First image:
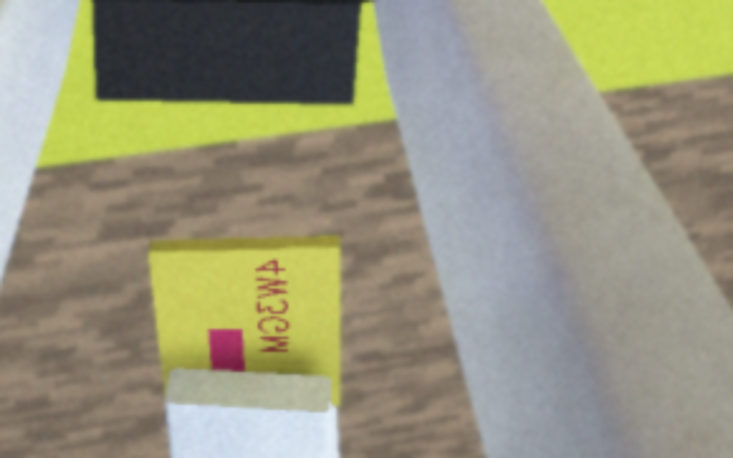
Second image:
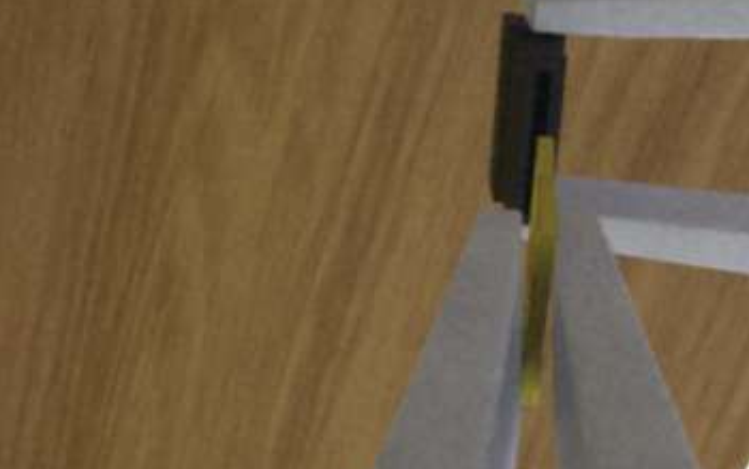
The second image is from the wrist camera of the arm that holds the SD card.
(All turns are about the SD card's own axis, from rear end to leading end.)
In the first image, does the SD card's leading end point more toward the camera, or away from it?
toward
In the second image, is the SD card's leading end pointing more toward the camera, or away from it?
away
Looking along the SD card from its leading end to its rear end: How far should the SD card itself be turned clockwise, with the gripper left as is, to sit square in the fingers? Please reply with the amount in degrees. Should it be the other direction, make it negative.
5.2
